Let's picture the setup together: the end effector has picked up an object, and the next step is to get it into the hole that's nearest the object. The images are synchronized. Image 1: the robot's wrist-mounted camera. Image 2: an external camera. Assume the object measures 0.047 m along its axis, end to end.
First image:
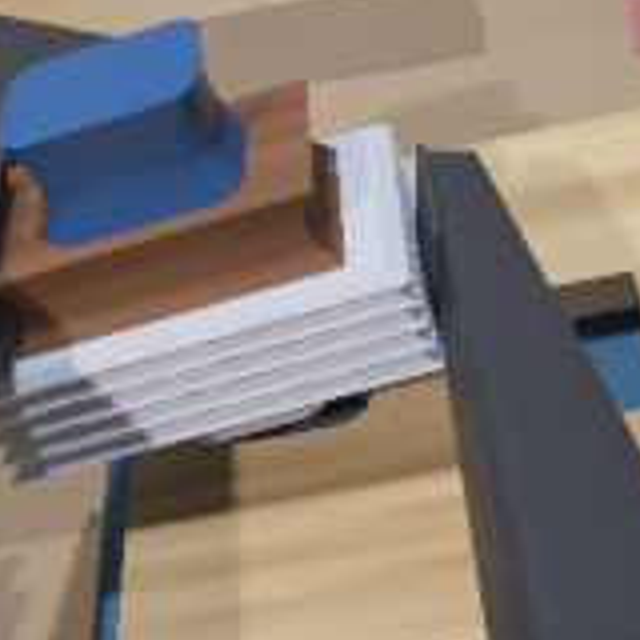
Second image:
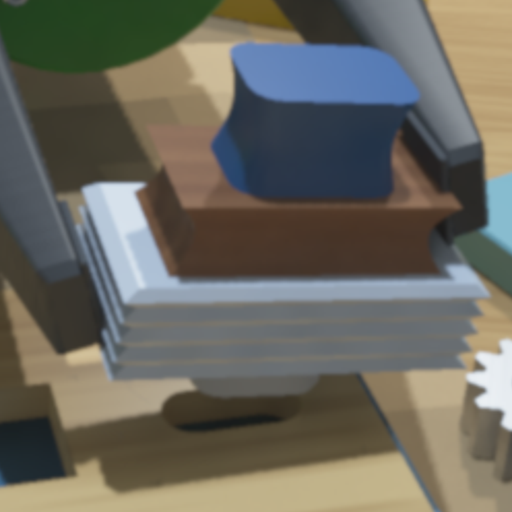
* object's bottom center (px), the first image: (258, 403)
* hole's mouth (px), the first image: (290, 401)
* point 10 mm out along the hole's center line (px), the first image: (270, 340)
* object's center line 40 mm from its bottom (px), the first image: (126, 136)
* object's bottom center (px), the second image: (251, 377)
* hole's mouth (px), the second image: (231, 406)
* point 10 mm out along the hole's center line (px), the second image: (237, 346)
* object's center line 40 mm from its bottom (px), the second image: (312, 124)
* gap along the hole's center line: 2.9 mm
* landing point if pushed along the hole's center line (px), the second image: (250, 394)
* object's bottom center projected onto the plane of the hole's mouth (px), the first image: (264, 421)

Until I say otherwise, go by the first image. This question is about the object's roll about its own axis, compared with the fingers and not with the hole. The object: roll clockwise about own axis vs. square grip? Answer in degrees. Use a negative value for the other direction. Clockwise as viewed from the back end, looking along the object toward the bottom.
0

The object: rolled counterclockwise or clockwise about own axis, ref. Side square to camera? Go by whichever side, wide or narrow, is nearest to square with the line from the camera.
clockwise

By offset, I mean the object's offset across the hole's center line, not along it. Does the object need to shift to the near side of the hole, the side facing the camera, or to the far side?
far

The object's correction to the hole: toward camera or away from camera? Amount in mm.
Away from camera, 1.2 mm.

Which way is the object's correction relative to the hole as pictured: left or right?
Right

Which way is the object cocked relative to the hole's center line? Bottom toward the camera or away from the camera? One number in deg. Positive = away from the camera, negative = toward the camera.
-3

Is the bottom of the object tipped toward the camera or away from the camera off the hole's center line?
toward

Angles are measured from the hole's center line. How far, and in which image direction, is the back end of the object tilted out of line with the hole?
5° to the left

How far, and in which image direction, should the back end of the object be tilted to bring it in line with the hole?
5° to the right

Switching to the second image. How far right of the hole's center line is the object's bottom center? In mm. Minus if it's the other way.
2.3

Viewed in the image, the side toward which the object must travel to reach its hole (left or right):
Left
